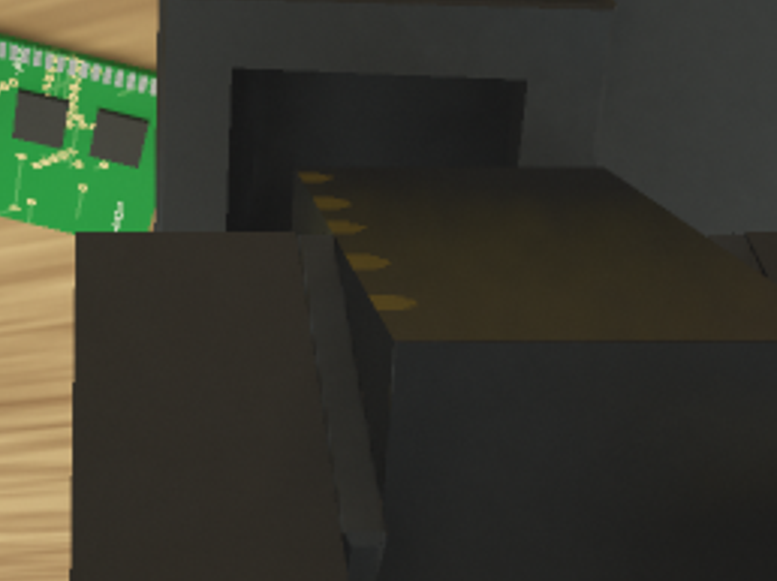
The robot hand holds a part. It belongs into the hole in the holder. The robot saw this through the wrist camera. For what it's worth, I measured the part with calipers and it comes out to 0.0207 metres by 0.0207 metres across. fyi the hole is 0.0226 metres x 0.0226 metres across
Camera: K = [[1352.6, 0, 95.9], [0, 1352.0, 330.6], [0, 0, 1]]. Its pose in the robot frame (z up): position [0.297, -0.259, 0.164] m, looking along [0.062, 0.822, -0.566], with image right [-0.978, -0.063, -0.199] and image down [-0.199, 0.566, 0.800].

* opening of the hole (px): [365, 214]
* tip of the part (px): [435, 311]
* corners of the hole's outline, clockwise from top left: [231, 67], [527, 79], [496, 356], [222, 333]
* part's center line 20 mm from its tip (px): [519, 433]
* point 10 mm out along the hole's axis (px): [358, 249]
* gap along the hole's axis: 15.7 mm
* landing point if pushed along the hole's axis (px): [437, 247]
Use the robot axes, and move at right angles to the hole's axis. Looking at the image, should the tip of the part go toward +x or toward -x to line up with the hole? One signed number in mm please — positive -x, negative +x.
-6.1
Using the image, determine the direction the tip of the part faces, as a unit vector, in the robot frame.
[0.13, 0.57, -0.81]
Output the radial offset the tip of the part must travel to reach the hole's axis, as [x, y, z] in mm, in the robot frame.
[6.1, -0.8, -1.3]
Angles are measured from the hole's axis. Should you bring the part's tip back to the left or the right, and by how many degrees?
The right, 14°
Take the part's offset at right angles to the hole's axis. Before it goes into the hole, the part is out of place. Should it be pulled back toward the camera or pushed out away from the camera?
Pulled back
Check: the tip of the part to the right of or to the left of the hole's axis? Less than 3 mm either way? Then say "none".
right
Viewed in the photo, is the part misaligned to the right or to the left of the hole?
Right
